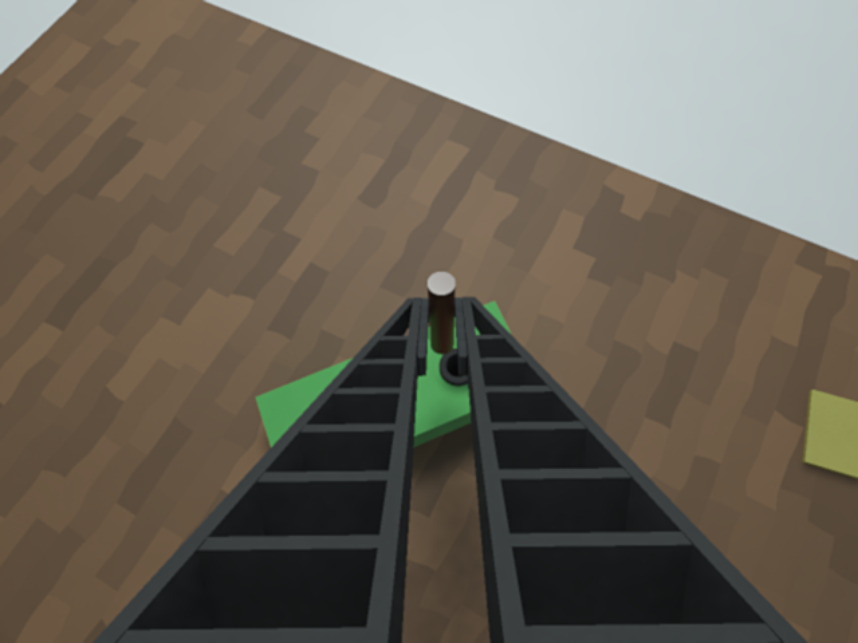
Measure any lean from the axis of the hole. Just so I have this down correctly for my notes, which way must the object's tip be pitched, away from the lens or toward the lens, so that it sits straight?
Away
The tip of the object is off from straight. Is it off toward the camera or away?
toward
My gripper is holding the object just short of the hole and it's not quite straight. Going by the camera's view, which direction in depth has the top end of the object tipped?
Away from the camera
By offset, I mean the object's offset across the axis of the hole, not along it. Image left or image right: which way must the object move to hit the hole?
Image right
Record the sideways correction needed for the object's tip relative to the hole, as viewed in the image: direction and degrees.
Right, 2°
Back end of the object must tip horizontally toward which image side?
Left
